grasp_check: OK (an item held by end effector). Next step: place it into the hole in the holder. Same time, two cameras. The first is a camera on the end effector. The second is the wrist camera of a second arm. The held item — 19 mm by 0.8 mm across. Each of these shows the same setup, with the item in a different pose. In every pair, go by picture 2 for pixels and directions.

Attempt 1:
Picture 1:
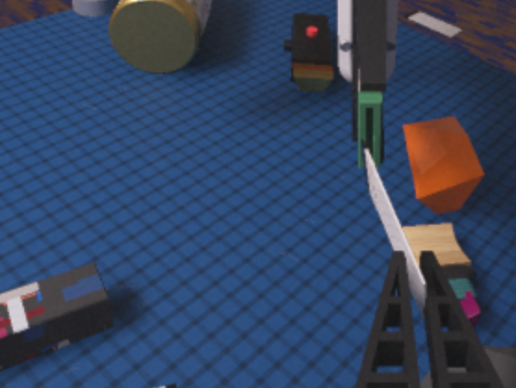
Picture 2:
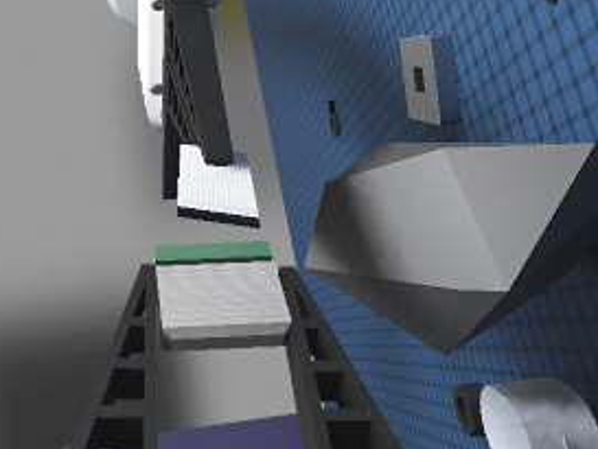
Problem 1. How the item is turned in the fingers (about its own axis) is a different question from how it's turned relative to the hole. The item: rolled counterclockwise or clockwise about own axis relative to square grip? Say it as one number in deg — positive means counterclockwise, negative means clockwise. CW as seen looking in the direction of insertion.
5.7
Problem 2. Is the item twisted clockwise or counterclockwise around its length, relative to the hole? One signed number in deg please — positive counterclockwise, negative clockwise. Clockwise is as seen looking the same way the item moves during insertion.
6.8
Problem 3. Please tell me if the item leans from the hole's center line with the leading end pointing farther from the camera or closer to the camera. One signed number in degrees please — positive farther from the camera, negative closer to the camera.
-17.8
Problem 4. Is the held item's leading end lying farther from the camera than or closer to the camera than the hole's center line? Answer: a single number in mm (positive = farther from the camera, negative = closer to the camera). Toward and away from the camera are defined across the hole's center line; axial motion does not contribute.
-1.0
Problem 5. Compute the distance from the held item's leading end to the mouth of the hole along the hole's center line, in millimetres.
8.3

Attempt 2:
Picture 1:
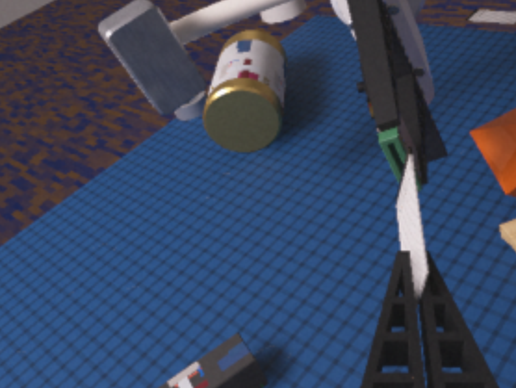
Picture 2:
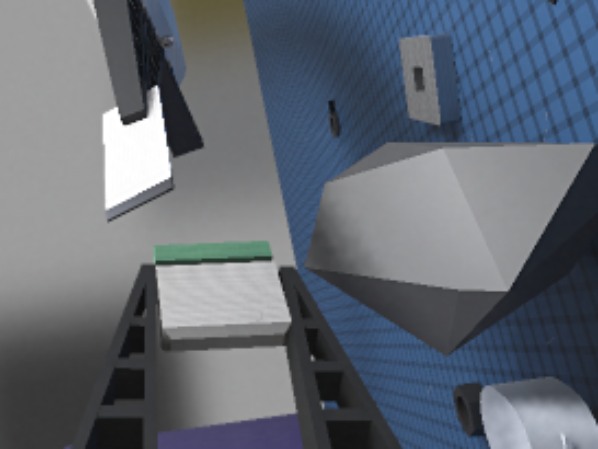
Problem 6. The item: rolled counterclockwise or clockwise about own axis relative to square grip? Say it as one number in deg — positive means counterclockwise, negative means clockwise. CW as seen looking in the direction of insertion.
-9.2
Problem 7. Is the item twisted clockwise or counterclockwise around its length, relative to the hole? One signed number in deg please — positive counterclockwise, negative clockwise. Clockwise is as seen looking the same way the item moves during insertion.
-31.4
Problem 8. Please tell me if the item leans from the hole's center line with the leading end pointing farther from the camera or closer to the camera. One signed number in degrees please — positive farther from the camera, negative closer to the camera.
0.0
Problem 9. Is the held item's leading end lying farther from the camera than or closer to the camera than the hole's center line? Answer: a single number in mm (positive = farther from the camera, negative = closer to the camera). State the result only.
2.3
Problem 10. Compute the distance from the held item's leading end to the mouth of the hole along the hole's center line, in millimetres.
21.5

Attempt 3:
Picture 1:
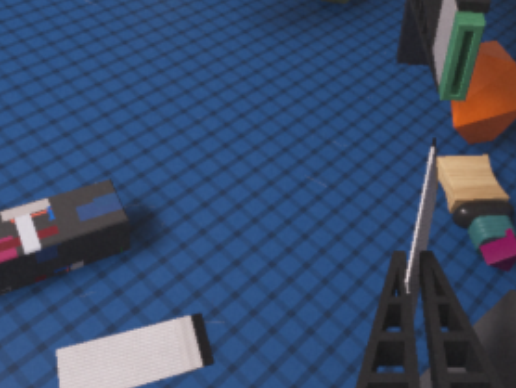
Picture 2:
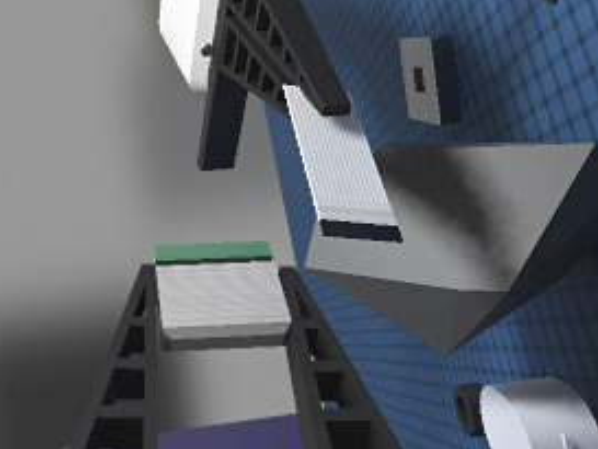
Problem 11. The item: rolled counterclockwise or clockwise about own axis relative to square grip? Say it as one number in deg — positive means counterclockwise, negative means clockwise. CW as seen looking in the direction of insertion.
7.0
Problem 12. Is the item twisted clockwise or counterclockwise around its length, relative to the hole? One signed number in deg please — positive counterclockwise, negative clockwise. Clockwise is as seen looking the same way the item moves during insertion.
11.5
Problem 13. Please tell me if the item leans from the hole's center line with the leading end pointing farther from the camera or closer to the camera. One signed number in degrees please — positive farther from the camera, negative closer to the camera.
11.9
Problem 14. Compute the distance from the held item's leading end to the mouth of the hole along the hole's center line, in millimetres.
1.4

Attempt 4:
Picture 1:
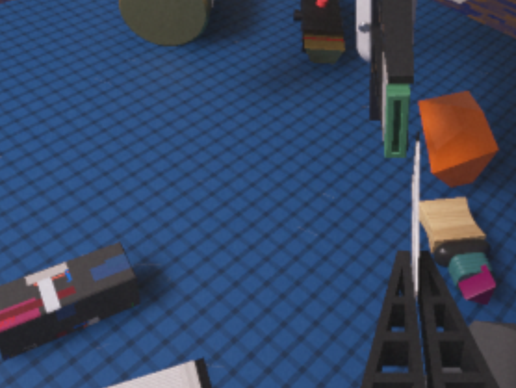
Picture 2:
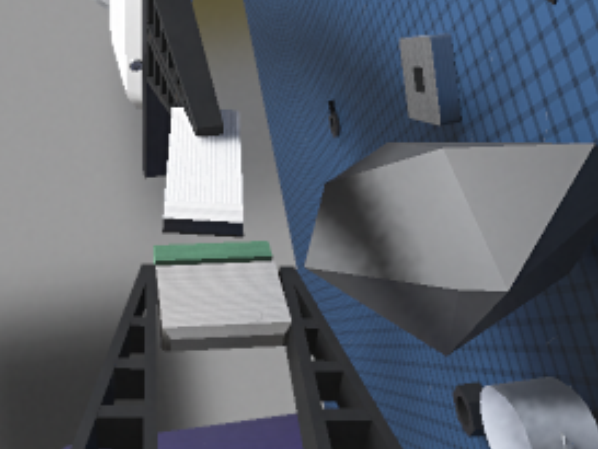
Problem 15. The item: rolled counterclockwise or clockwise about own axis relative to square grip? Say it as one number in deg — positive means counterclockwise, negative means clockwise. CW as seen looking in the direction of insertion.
0.3
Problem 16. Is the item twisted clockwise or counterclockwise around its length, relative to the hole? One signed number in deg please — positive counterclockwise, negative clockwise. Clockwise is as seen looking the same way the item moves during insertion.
-0.2
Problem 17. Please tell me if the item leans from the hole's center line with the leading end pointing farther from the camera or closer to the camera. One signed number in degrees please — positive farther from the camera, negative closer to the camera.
3.4
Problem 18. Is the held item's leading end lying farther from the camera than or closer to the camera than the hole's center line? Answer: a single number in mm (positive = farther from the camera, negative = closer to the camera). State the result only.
4.6
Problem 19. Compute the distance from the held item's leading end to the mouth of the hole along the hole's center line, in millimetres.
11.0

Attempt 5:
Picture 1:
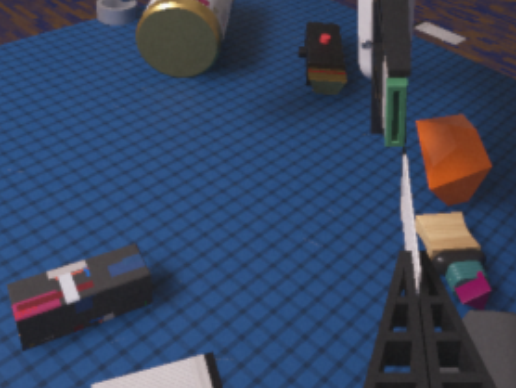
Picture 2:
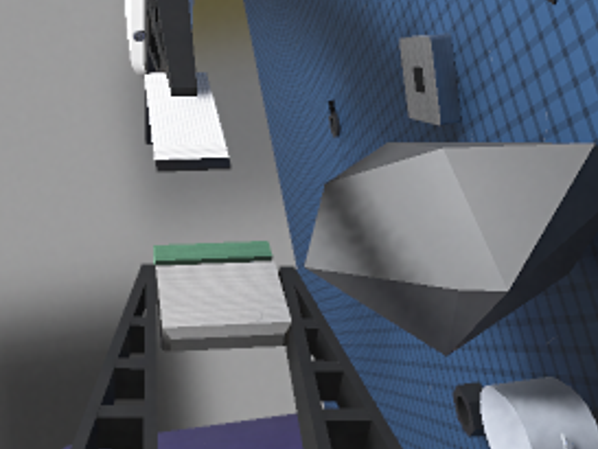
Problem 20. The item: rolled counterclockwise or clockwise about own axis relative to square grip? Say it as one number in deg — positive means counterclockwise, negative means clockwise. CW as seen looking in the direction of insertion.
0.0
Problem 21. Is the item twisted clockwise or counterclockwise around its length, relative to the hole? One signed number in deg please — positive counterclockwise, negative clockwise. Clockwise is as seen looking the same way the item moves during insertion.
0.0
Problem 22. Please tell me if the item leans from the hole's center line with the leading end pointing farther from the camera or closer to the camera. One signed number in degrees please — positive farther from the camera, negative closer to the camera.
0.0
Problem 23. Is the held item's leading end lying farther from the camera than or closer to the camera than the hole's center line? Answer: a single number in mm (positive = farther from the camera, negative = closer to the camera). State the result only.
0.0
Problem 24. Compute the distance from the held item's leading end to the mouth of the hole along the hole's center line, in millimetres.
29.4
